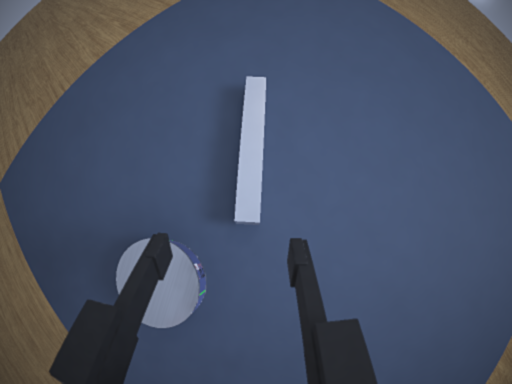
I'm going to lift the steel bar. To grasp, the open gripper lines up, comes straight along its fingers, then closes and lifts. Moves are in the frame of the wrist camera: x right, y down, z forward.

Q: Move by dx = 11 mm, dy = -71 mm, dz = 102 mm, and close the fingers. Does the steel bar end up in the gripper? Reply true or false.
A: true
